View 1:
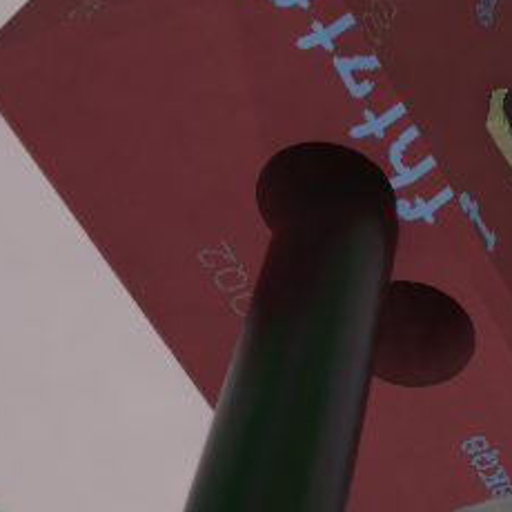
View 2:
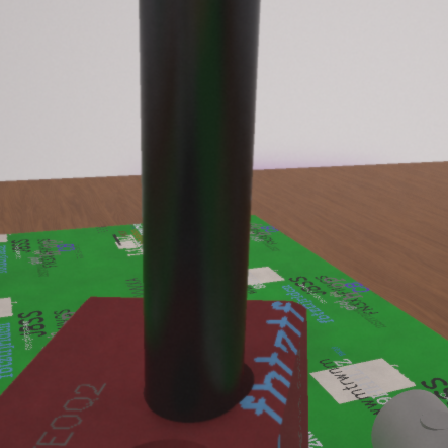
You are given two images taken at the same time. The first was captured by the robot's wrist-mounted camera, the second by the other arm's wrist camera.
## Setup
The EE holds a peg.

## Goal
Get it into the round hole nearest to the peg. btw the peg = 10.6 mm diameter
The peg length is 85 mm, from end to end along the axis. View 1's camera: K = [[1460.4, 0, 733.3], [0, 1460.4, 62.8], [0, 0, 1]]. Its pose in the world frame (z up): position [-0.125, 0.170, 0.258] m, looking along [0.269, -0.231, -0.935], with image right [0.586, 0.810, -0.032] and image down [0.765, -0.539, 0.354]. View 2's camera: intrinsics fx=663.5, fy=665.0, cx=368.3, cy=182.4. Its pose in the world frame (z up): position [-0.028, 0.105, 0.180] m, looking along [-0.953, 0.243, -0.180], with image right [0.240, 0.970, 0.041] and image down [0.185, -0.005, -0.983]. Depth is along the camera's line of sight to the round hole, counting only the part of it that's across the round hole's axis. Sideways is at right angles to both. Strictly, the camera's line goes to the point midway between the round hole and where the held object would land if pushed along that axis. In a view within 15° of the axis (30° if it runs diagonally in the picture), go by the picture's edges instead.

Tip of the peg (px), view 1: [338, 228]
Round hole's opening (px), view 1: [326, 201]
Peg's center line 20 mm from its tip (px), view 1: [300, 378]
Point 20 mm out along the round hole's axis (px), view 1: [259, 345]
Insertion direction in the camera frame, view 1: [0.01, -0.46, 0.89]
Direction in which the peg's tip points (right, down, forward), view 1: [-0.09, -0.47, 0.88]
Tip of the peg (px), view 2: [194, 389]
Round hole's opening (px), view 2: [199, 383]
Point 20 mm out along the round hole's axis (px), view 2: [188, 221]
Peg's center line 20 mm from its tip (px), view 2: [197, 226]
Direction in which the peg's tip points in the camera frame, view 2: [-0.10, 0.93, 0.34]
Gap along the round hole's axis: 0.9 mm
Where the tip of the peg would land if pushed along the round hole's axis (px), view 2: [195, 396]
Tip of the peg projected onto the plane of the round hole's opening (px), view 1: [341, 223]
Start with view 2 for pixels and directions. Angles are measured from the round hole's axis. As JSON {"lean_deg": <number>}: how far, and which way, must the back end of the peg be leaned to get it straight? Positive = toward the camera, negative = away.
{"lean_deg": -4}
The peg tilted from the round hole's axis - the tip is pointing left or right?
Left
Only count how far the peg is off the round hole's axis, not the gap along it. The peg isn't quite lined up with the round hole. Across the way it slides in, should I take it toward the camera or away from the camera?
away
